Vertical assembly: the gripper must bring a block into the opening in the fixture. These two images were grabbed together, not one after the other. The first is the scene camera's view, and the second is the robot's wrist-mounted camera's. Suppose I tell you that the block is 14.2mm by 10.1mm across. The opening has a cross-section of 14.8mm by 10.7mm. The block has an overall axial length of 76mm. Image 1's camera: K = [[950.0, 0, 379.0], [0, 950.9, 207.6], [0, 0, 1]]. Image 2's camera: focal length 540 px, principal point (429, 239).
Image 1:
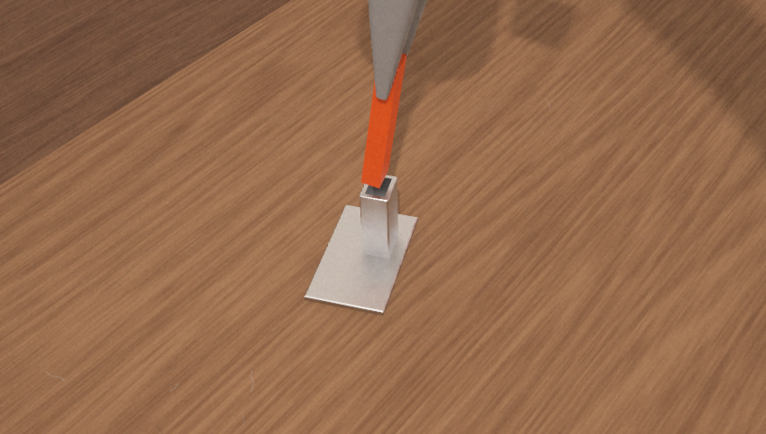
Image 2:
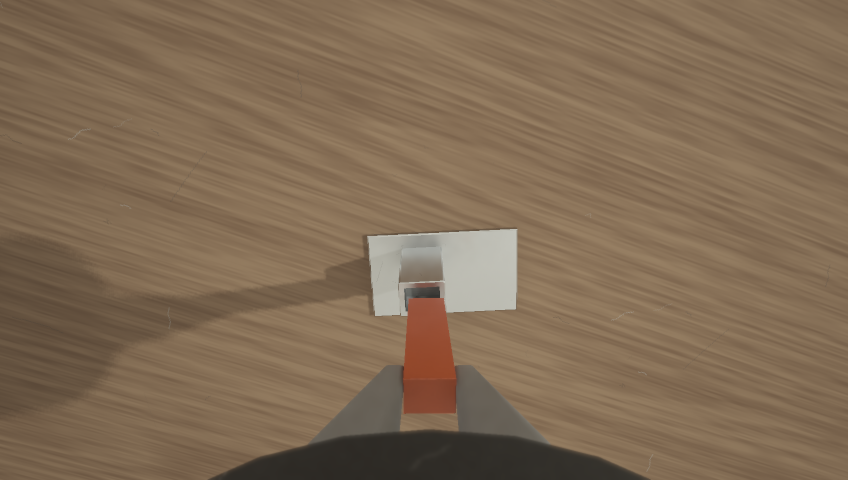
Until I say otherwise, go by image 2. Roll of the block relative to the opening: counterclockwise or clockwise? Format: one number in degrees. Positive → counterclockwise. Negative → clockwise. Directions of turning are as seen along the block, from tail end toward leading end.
-3
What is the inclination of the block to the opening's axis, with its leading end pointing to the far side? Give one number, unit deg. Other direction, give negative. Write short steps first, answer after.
Leading end at (426, 310)
50 mm back along its center line: (428, 358)
If it were straight, that would be at (427, 379)
The difference has a component of 19.9 px to the near side
At about 2.75 px/mm, that's 19.9 / 2.75 = 7.2 mm
Its tail end leans asin(7.2 / 50) = 8° that way, so its leading end points to the far side
Answer: +8
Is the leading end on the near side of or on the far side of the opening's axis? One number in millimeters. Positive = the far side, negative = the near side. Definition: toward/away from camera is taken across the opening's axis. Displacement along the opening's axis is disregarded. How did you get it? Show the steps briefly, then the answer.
Image 2: leading end at (426, 310), opening at (422, 299)
Image 1: leading end at (374, 176), opening at (378, 186)
Let g be the gap along the axis, d the offset away from image 2's camera, and s the offset to the right in image 2
s ≈ 1.5 mm
In image 2 it looks 4.4 mm out along the axis: 0.42 g + 0.91 d - 0.01 s = 4.4
In image 1 it looks 4.9 mm out along the axis: 0.74 g + 0.23 d - 0.63 s = 4.9
Solving: g = 7.5 mm, d = 1.4 mm
Answer: +1.4
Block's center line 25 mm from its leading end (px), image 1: (379, 141)
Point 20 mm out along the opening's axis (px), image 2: (422, 321)
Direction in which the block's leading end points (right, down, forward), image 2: [-0.02, -0.18, 0.98]
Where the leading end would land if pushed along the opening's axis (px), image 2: (426, 302)
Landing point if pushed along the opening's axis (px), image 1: (375, 187)
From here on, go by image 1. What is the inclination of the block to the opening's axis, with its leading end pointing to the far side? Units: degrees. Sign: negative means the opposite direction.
+3
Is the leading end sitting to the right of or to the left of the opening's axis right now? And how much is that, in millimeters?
1.8 mm left
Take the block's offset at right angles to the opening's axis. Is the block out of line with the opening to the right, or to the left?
left
